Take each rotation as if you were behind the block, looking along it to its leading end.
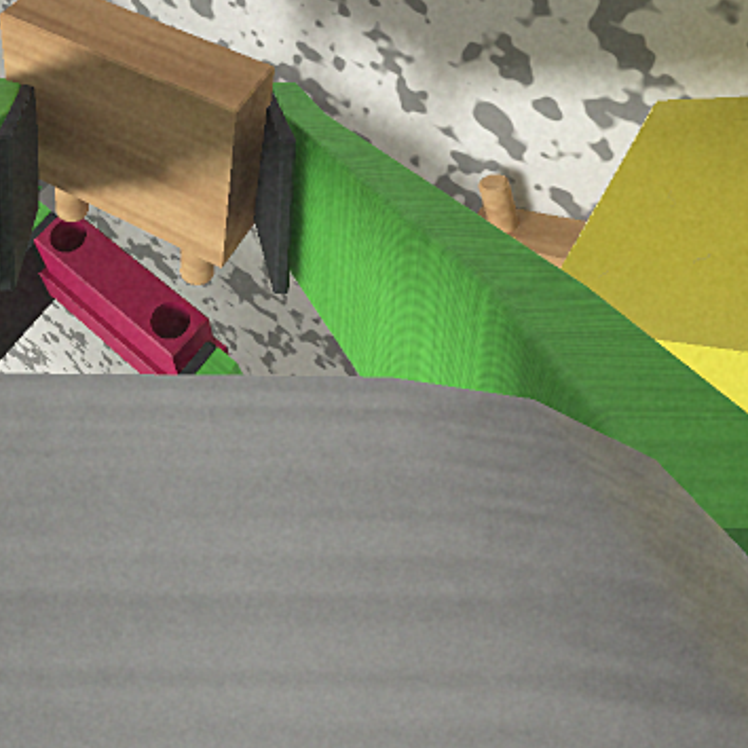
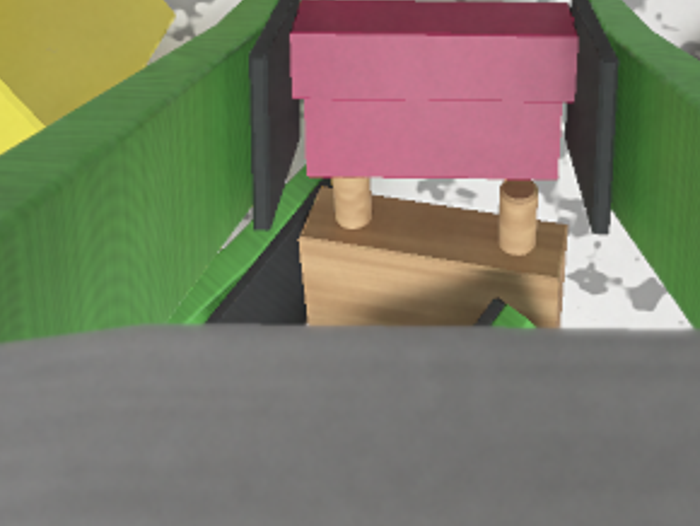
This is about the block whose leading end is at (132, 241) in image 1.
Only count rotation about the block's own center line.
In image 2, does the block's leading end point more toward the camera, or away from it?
toward
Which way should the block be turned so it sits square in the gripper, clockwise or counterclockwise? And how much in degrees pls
32° counterclockwise
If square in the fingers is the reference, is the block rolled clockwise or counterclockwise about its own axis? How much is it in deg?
32° clockwise
